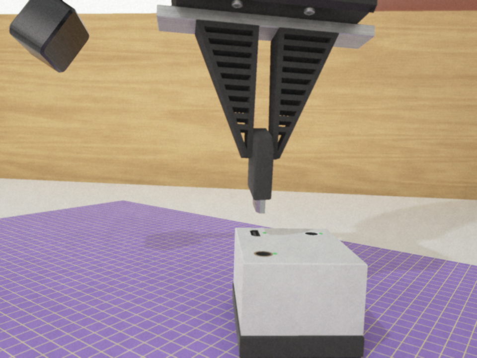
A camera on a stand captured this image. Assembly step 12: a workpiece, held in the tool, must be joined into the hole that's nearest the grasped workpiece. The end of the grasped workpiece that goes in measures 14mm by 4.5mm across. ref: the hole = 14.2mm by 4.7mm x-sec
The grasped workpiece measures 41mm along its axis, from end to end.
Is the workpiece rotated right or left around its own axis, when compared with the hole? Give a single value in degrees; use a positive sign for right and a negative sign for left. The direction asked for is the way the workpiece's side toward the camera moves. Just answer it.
4.5
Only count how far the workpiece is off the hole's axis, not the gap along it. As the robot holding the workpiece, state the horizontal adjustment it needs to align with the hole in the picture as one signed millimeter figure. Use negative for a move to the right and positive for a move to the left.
+1.3 mm
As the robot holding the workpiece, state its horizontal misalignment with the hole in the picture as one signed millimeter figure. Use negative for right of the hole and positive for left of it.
-1.3 mm
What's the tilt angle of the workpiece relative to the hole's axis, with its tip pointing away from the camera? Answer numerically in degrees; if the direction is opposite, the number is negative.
15.5
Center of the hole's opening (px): (254, 233)
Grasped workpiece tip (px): (258, 207)
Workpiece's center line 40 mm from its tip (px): (261, 134)
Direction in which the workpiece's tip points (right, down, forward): [-0.02, 0.93, 0.38]
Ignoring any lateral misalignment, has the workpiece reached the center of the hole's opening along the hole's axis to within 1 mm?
No
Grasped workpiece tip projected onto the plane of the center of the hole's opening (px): (257, 234)
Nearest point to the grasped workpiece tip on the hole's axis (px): (255, 207)
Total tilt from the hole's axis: 15.5°
